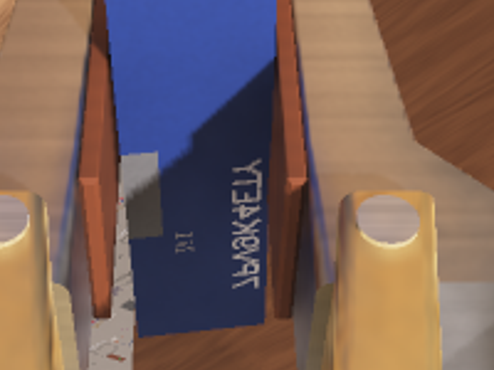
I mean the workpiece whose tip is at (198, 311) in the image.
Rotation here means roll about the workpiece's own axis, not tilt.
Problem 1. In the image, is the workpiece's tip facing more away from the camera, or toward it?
Away
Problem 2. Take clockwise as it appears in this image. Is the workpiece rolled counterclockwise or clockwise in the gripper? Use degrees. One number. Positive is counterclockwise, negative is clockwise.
6
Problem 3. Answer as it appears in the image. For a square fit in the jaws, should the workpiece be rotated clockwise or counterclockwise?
Clockwise
